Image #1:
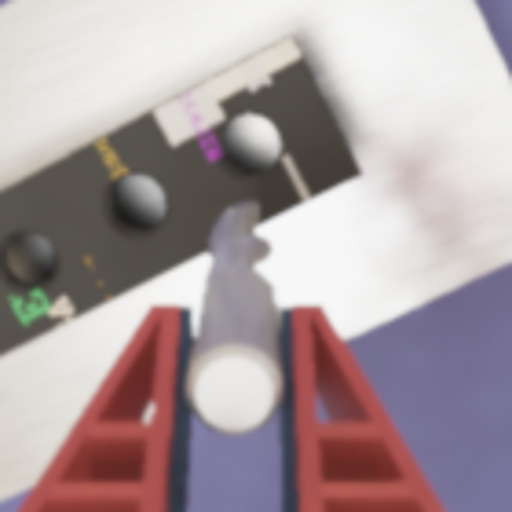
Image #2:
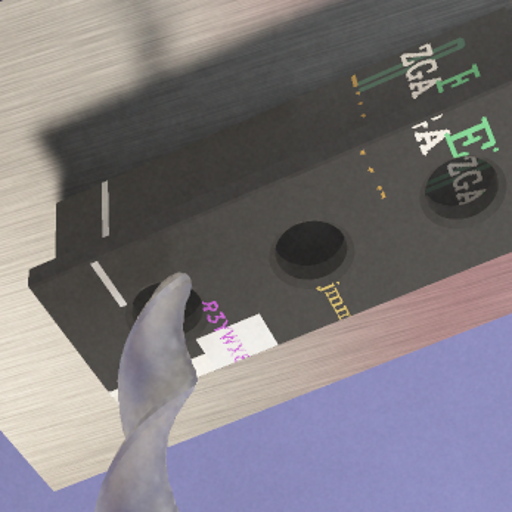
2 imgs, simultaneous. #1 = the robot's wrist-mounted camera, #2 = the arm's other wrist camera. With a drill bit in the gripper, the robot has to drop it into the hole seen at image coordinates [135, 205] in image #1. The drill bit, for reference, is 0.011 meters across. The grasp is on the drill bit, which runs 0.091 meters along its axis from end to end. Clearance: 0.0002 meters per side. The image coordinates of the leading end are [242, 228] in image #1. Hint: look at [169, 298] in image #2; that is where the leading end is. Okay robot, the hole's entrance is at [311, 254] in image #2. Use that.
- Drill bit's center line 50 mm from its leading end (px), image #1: [239, 300]
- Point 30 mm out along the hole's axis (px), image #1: [96, 238]
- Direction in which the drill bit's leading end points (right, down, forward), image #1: [-0.01, -0.28, 0.96]
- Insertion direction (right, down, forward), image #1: [0.12, -0.28, 0.95]
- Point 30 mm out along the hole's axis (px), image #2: [335, 384]
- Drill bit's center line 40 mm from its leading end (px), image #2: [141, 495]
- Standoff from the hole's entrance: 12.4 mm
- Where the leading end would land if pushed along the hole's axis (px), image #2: [165, 247]
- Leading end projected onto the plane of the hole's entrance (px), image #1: [251, 215]
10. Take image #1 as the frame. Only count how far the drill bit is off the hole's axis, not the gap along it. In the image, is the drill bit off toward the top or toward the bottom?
Bottom
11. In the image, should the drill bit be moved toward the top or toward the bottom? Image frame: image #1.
Top
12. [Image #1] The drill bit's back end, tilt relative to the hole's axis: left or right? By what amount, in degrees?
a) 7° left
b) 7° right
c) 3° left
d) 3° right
b
